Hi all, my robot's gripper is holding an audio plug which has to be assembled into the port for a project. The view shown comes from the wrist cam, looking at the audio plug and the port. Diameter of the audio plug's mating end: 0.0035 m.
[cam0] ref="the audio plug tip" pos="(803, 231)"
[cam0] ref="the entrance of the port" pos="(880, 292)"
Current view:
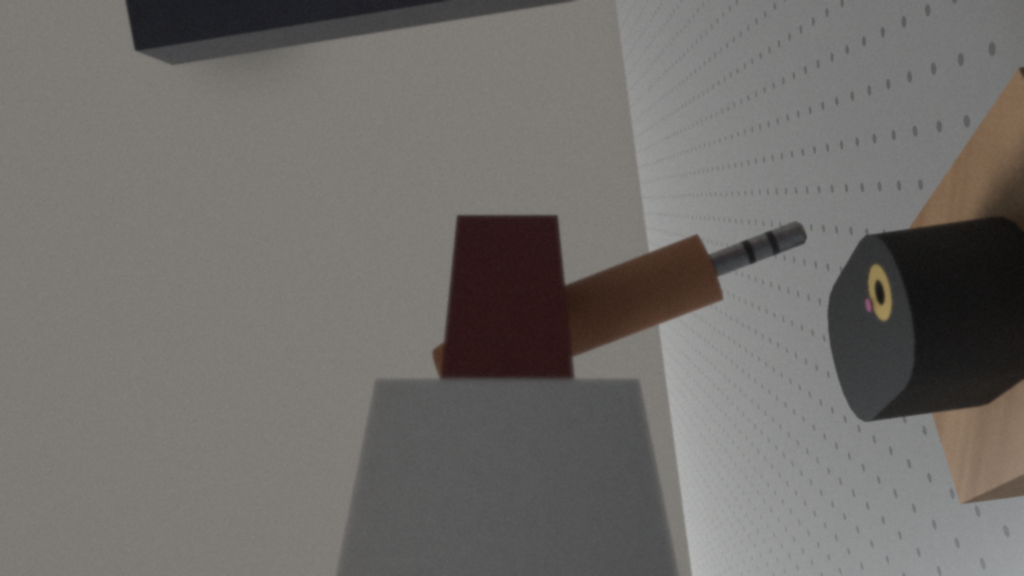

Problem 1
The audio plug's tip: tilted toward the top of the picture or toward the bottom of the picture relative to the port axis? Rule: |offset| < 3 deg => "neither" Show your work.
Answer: Tip at (803, 231)
30 mm back along its center line: (605, 307)
If it were straight, that would be at (593, 261)
The difference has a component of 46.4 px toward the bottom of the picture
At about 6.91 px/mm, that's 46.4 / 6.91 = 6.7 mm
Its back end leans asin(6.7 / 30) = 13° that way, so its tip points toward the top of the picture
Answer: up

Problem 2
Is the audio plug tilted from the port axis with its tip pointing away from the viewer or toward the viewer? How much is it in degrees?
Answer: toward, 4 deg

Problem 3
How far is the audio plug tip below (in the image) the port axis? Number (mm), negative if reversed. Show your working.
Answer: Tip at (803, 231), port at (880, 292)
Gap along the axis ≈ 9.6 mm
Pushed straight in, it lands at (871, 221)
Its miss has a component of 71.9 px toward the top of the picture
Scale that way ≈ 7.05 px/mm
Offset = 71.9 / 7.05 = 10.2 mm
Answer: -10.2

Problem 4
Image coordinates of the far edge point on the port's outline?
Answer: (875, 292)

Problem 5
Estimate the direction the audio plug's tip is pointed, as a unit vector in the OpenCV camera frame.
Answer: [0.93, -0.36, -0.11]

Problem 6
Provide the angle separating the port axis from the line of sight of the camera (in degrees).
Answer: 70 deg

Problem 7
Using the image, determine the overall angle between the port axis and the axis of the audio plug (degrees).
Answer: 14 deg
